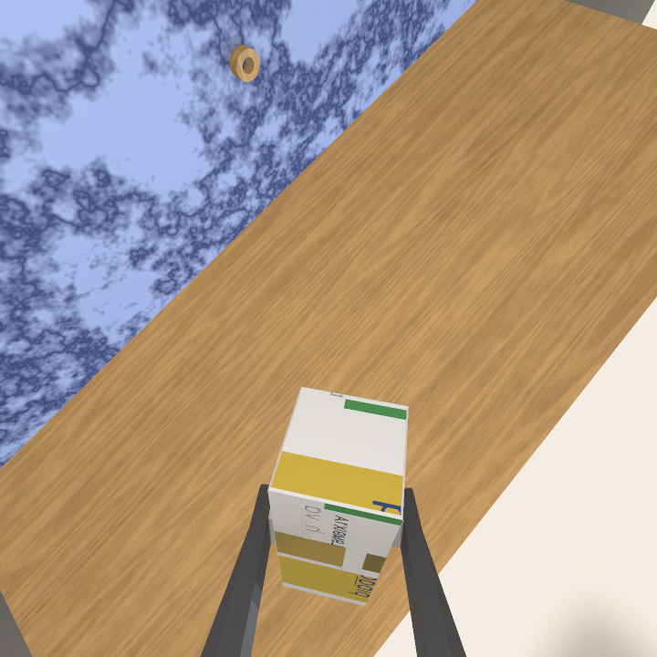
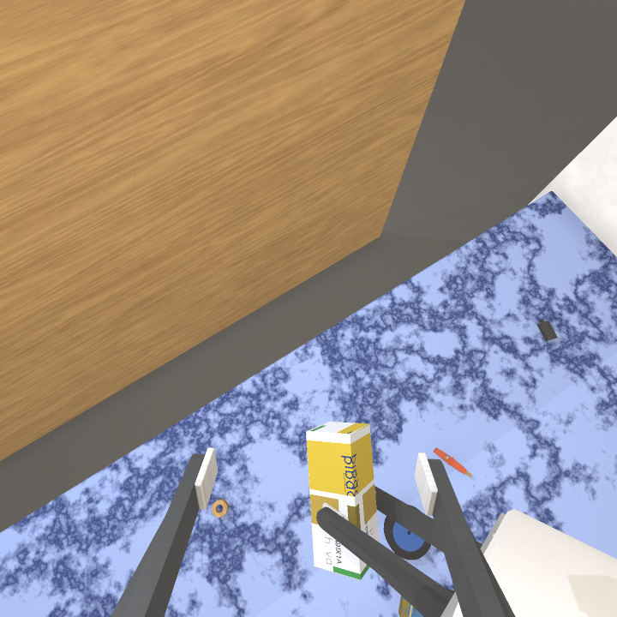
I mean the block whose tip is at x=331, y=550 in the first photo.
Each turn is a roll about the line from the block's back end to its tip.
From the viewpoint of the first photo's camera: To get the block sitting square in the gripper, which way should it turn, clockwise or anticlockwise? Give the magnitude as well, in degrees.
10° anticlockwise
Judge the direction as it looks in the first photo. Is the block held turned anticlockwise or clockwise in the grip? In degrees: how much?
10° clockwise
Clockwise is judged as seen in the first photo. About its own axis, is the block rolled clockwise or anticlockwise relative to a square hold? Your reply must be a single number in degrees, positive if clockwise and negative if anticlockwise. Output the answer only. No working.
10
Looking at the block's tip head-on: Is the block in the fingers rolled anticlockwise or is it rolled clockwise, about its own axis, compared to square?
Anticlockwise
